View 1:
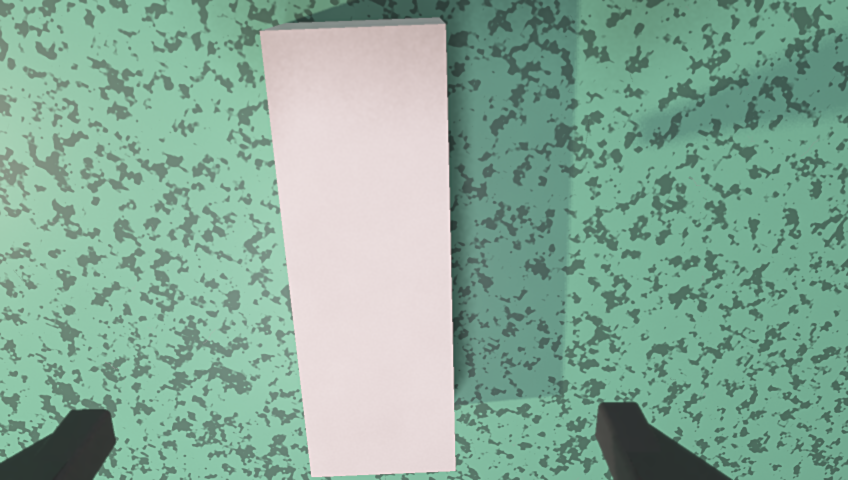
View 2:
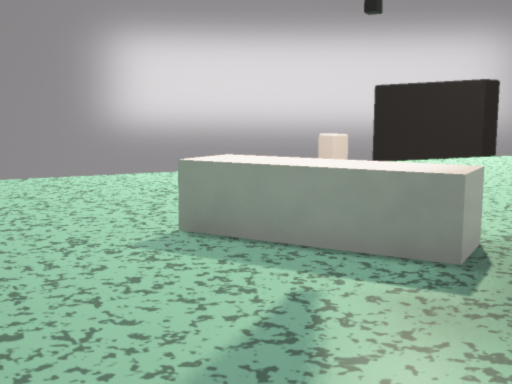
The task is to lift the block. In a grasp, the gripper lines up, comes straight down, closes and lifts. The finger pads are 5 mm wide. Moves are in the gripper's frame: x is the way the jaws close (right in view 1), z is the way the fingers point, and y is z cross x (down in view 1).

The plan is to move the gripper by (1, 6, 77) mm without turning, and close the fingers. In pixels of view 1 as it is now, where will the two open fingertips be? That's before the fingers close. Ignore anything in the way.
(229, 279) and (528, 276)

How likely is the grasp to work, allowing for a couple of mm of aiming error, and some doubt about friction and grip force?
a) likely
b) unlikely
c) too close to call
c

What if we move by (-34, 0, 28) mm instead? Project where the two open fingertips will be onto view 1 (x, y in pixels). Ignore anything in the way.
(6, 350) and (407, 345)

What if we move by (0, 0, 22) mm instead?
(158, 361) and (568, 356)

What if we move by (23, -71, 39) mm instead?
(255, 3) and (692, 2)

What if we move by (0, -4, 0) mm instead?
(111, 409) and (597, 402)

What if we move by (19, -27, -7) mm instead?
(193, 309) and (742, 303)

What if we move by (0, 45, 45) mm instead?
(211, 464) and (537, 459)

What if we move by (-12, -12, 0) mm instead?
(32, 366) and (533, 360)
